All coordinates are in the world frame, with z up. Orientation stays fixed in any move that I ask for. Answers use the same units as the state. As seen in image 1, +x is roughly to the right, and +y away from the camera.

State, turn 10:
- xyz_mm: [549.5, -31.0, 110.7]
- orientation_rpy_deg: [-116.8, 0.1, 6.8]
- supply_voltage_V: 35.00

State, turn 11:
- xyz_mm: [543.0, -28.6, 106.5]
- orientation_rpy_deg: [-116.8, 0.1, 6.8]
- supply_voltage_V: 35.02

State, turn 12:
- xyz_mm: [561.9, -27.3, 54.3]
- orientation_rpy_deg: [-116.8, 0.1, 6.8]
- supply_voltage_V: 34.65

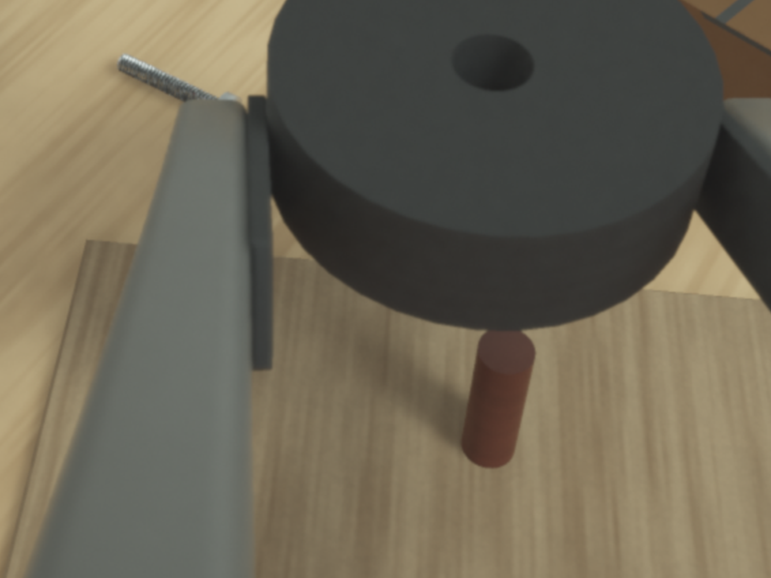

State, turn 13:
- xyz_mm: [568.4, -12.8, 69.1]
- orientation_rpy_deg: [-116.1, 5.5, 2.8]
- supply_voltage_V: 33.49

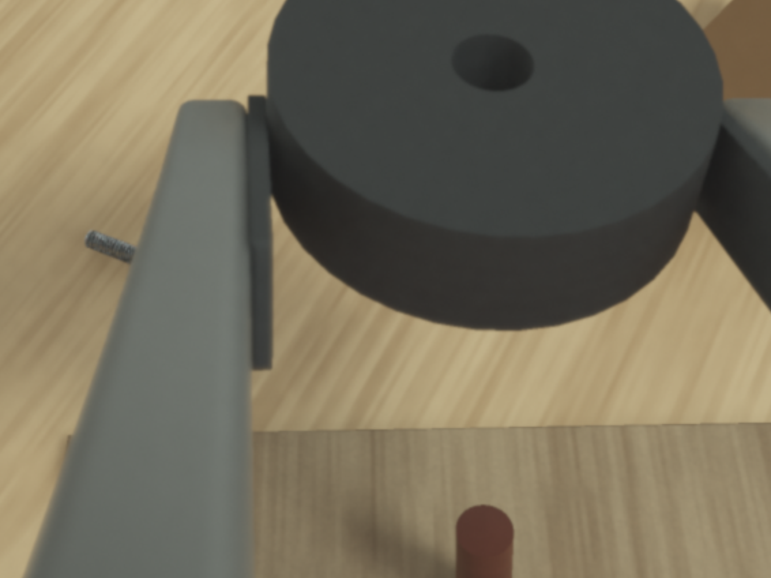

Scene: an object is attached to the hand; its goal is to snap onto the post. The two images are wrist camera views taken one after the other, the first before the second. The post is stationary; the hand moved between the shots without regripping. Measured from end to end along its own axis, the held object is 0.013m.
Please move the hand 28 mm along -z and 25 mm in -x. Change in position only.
[-25.0, 0.0, -28.0]
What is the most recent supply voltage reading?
33.49 V
